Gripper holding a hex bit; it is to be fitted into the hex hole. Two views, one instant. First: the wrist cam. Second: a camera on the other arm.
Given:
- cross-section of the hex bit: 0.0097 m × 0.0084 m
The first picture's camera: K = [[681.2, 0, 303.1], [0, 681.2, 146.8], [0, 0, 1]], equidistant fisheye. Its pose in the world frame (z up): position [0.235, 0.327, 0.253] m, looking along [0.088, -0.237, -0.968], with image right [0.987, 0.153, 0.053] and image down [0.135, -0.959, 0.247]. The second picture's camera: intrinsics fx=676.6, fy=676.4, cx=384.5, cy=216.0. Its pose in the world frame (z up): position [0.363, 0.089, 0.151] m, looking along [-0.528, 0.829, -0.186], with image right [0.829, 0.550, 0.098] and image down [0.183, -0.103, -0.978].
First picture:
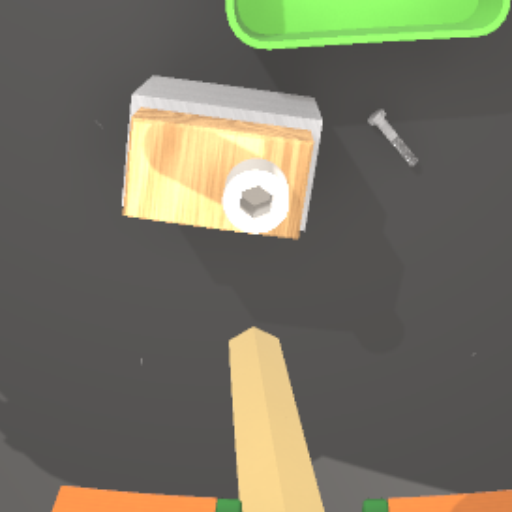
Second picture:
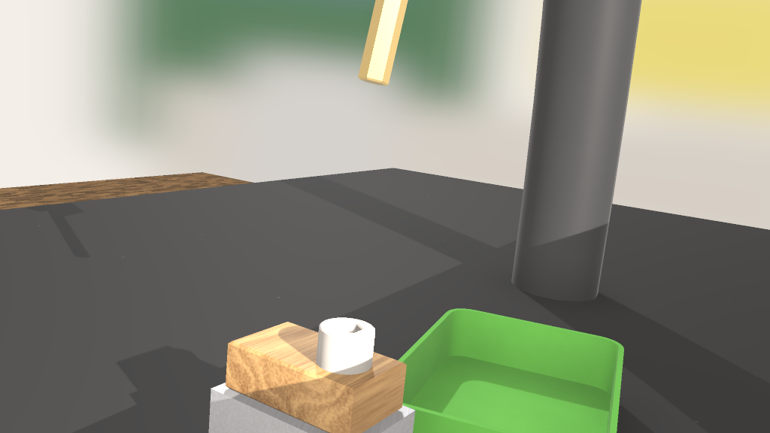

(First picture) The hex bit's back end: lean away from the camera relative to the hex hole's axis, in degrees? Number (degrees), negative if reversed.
-9.4

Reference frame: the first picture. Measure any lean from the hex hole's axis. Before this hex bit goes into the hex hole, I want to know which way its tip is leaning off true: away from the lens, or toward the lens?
Away from the lens

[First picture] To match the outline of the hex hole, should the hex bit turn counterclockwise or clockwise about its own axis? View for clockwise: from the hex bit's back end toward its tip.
clockwise

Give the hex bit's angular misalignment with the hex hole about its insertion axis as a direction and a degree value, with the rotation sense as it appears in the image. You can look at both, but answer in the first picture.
anticlockwise 8.8 deg
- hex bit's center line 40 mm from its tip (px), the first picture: (274, 477)
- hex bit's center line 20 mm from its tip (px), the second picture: (387, 18)
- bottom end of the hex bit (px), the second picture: (372, 82)
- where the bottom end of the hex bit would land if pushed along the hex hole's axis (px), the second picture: (350, 327)
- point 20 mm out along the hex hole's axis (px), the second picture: (352, 269)

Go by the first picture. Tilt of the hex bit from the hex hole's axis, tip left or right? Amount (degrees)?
left, 3.7 degrees

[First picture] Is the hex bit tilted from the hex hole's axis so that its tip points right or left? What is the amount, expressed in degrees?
left, 3.7 degrees
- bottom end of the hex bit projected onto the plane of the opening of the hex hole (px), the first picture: (258, 200)
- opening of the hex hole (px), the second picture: (347, 326)

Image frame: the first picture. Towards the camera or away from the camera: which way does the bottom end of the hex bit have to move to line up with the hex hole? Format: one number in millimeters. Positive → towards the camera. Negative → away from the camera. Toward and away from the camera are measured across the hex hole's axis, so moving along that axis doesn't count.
-0.5
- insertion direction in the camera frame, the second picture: [-0.10, 0.98, 0.19]
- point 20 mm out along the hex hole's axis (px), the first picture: (254, 228)
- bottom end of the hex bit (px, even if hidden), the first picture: (254, 351)
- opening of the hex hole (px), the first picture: (255, 202)

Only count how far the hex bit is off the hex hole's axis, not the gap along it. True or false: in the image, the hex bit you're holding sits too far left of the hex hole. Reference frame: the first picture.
False

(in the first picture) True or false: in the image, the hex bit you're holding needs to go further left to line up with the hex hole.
True
